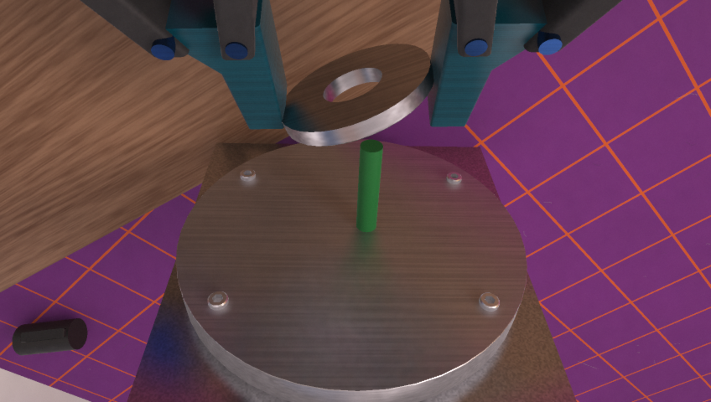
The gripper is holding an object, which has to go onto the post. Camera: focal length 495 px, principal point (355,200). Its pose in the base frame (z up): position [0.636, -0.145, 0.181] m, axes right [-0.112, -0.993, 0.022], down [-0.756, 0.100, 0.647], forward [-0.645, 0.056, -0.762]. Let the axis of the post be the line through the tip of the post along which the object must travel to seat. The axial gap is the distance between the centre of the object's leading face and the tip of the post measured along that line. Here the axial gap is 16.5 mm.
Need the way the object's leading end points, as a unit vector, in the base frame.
[-0.97, -0.23, 0.03]
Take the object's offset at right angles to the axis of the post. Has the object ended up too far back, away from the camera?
No
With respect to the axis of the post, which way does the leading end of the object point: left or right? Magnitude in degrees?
22 degrees right
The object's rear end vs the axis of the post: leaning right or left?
Left
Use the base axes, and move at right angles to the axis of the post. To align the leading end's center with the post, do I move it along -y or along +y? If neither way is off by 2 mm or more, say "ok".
-y
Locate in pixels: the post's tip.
(371,145)
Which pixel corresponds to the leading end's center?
(358,98)
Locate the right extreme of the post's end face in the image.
(383,146)
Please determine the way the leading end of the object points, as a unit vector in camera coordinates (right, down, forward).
[0.34, 0.73, 0.59]
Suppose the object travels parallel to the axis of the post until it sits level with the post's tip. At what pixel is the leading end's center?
(355,149)
